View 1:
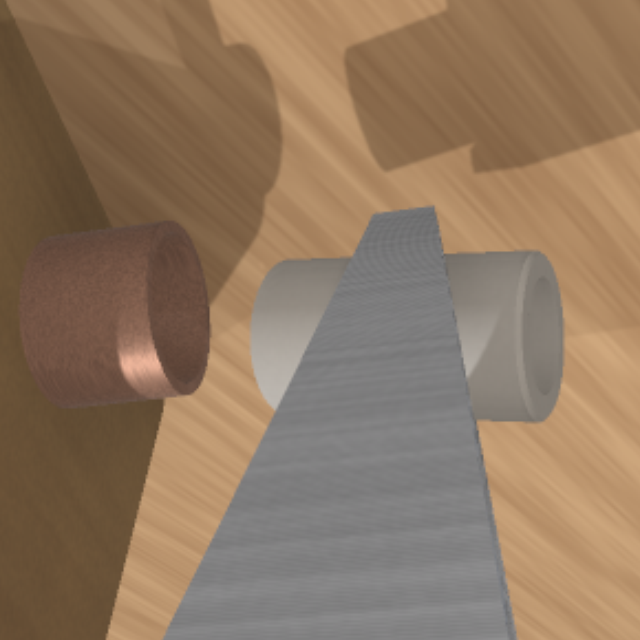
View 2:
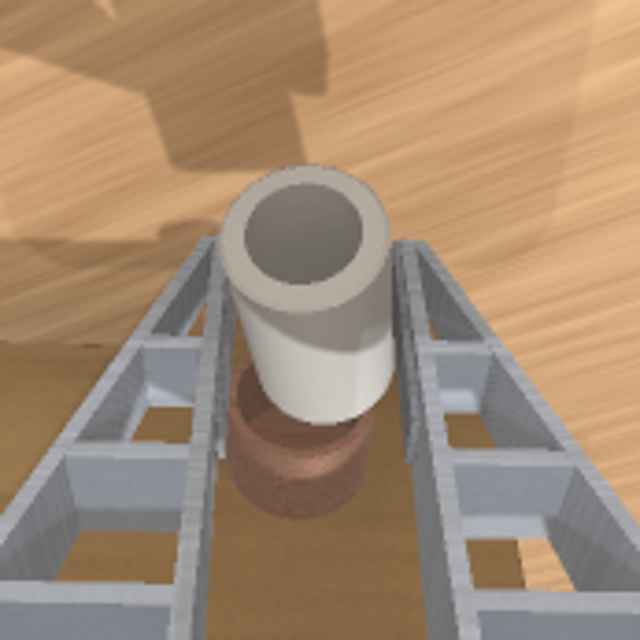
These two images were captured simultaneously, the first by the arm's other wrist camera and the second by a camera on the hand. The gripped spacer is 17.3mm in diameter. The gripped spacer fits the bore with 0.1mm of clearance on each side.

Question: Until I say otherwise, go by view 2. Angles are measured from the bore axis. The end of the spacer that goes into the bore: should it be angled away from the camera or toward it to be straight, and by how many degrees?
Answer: Toward the camera, 16°

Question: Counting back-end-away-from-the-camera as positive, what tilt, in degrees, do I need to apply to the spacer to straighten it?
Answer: 16 degrees

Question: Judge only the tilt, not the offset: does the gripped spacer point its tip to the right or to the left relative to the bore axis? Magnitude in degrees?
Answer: 6° right

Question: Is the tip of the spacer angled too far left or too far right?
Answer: Too far right

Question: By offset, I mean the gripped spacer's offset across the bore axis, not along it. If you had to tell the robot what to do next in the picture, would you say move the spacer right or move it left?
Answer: I'd say move it left.

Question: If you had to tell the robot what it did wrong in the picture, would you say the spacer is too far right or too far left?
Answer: I'd say it's too far right.

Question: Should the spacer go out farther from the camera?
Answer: Yes

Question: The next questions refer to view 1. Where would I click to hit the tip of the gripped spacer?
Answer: (291, 336)

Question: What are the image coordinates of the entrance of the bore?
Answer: (181, 307)

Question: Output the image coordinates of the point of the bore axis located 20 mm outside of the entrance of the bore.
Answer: (349, 286)

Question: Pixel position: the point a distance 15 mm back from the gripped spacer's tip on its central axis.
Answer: (413, 335)

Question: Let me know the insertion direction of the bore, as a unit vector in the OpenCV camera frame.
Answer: [-0.98, 0.13, 0.12]

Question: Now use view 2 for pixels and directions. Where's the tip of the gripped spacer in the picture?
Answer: (325, 357)

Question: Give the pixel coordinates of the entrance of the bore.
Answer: (300, 394)

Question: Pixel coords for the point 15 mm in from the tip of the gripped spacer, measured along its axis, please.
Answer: (315, 300)

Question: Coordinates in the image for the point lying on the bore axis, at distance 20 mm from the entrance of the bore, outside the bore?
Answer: (304, 293)

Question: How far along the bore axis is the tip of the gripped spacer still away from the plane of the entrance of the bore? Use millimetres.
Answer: 13 mm

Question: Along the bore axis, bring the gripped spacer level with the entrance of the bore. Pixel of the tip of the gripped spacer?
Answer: (320, 419)

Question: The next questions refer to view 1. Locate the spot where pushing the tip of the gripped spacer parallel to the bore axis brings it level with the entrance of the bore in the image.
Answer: (182, 348)
